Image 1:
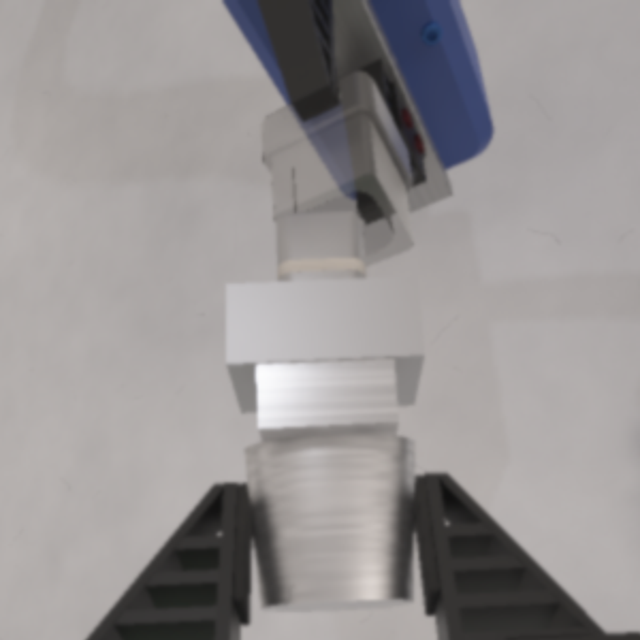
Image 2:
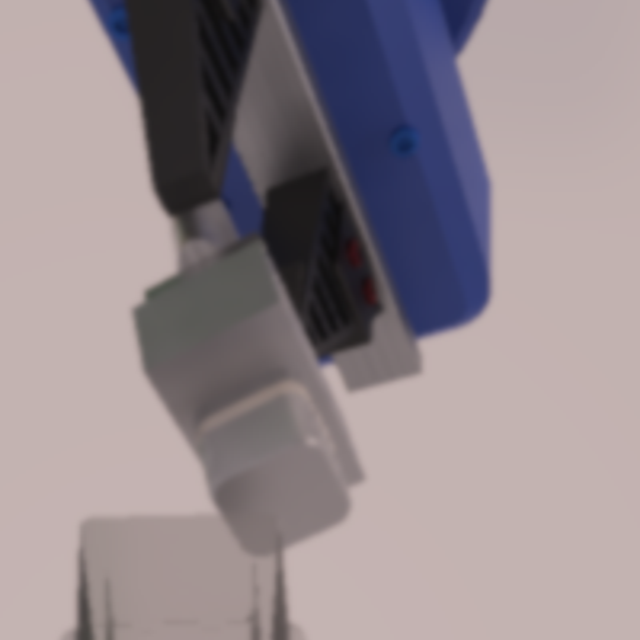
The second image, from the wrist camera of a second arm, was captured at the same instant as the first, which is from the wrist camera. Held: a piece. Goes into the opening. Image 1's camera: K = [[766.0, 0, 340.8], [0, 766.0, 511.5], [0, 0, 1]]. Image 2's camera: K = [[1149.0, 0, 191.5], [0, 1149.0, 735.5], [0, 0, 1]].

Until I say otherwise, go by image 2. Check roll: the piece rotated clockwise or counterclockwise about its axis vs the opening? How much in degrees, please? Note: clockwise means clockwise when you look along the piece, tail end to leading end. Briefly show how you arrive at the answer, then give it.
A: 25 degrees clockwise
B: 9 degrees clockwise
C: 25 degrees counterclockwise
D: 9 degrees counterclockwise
Across its leading end, its midline runs from [230, 527] to [336, 478]
Matched to the opening, that would run from [225, 509] to [339, 497]
So it's rolled about 25° clockwise
=> A
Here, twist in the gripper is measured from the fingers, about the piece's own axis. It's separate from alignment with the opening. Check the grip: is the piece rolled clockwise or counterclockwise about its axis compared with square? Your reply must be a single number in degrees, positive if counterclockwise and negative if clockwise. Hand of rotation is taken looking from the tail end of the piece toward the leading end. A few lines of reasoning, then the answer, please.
Across its leading end, its midline runs from [230, 527] to [336, 478]
Square in the fingers, that would run from [230, 527] to [336, 478]
So it's rolled about 0°
=> 0
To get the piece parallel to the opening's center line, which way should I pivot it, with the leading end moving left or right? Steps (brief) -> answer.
Leading end at [282, 503]
50 mm back along its center line: [217, 271]
If it were straight, that would be at [258, 243]
The difference has a component of 42.4 px left
At about 7.21 px/mm, that's 42.4 / 7.21 = 5.9 mm
Its tail end leans asin(5.9 / 50) = 7° that way, so its leading end points right
=> left
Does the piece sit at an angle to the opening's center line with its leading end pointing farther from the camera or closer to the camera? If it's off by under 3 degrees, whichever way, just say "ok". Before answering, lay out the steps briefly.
Leading end at [282, 503]
50 mm back along its center line: [217, 271]
If it were straight, that would be at [258, 243]
The difference has a component of 23.2 px farther from the camera
At about 6.48 px/mm, that's 23.2 / 6.48 = 3.6 mm
Its tail end leans asin(3.6 / 50) = 4° that way, so its leading end points closer to the camera
=> closer
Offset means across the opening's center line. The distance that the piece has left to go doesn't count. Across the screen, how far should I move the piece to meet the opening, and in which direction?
11.7 mm to the left
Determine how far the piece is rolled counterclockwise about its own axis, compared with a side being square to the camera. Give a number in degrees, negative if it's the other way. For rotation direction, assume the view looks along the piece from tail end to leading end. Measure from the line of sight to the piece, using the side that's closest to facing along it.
-10
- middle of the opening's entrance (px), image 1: [345, 232]
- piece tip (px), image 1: [319, 238]
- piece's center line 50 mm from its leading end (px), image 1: [333, 527]
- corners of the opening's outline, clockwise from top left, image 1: [288, 220], [366, 186], [399, 243], [327, 272]
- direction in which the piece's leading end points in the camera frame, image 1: [-0.05, -0.95, 0.29]
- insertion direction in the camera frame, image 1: [-0.07, -0.90, 0.42]
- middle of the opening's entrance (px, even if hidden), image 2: [181, 582]
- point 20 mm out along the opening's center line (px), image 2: [178, 453]
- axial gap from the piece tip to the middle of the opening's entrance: 11.5 mm
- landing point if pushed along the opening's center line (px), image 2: [290, 579]
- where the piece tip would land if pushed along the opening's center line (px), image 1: [316, 188]
